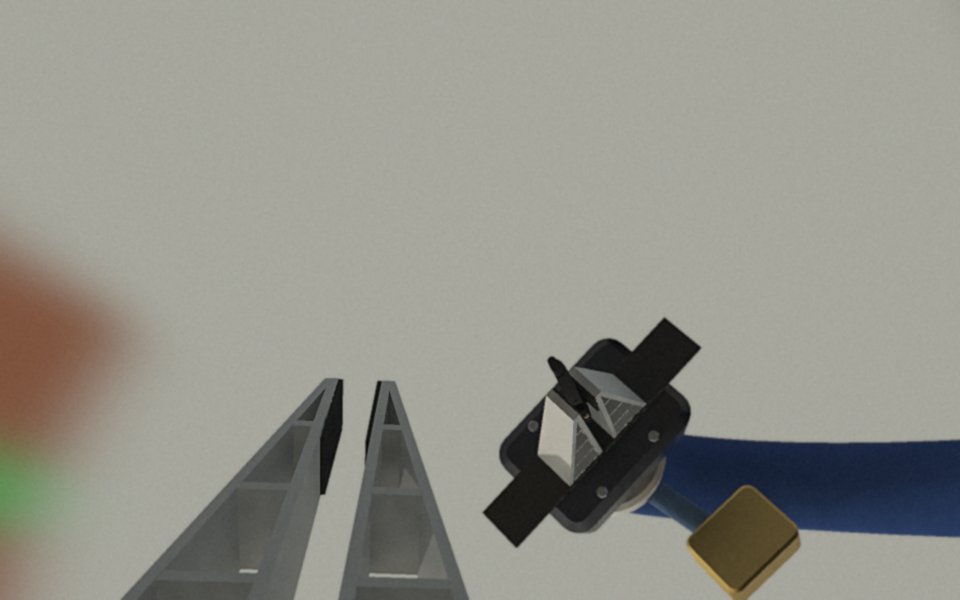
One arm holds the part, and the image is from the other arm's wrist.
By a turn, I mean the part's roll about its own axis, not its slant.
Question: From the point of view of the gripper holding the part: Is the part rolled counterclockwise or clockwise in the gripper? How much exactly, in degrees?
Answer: counterclockwise, 23°
